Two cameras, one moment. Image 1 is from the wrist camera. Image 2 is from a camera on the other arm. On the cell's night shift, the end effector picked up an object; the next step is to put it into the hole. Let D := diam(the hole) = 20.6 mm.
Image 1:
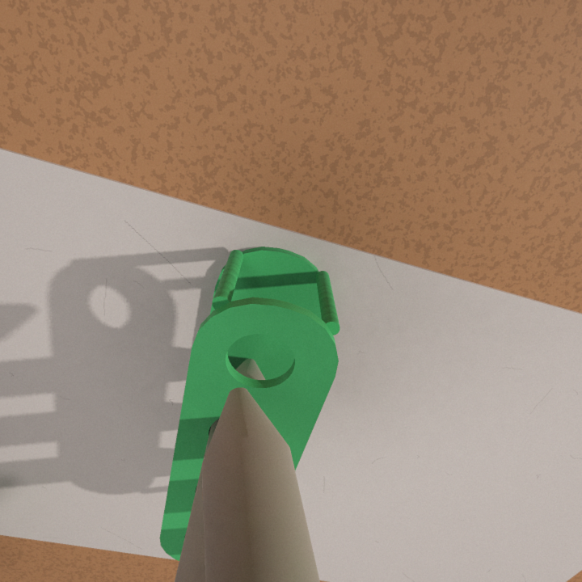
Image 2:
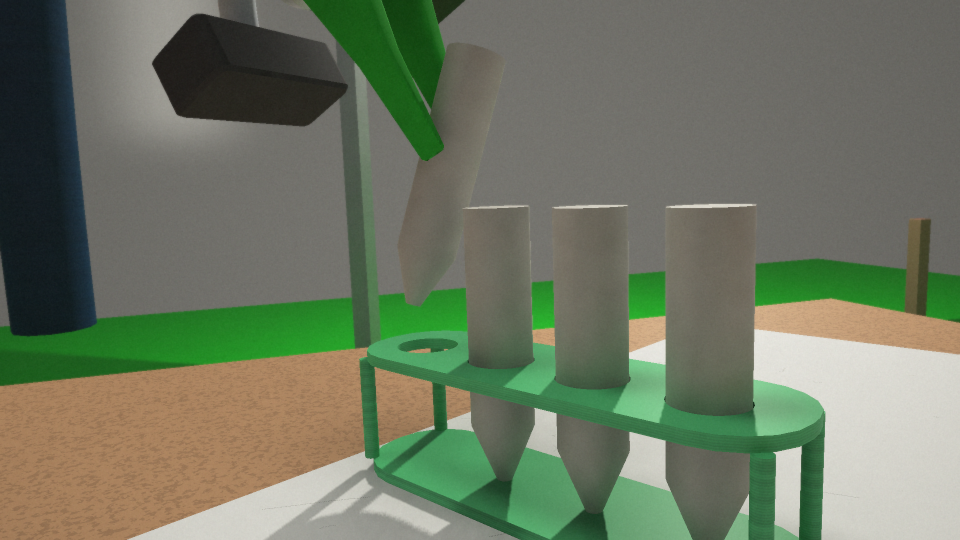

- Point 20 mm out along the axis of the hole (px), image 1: (254, 414)
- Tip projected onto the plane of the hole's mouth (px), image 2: (415, 347)
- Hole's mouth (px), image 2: (427, 345)
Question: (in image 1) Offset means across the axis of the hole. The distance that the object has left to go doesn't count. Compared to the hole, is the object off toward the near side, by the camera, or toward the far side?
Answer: Toward the near side, 1.2 mm.
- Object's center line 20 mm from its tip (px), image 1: (248, 470)
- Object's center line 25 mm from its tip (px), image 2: (431, 231)
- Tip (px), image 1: (238, 393)
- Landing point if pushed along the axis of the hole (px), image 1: (244, 356)
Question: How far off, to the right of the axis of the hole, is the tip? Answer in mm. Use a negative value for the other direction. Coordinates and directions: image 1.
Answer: -4.8
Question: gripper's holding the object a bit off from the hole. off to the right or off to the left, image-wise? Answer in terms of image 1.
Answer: to the left
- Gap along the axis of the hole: 14.8 mm
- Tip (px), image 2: (413, 304)
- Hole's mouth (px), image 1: (260, 362)
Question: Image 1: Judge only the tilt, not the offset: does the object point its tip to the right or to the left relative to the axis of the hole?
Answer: Left
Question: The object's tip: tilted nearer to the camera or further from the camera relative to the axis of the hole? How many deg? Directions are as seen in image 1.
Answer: Nearer, 10 degrees
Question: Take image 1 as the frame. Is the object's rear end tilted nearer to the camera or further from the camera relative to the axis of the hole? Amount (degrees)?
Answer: Further, 10 degrees
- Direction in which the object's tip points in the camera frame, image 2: [-0.25, 0.97, 0.04]
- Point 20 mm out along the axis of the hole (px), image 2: (424, 287)
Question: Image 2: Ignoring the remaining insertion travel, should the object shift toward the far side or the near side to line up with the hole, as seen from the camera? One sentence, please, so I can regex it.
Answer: It should shift toward the far side.
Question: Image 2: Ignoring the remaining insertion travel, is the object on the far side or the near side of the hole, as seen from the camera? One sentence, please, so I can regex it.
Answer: It is on the near side.
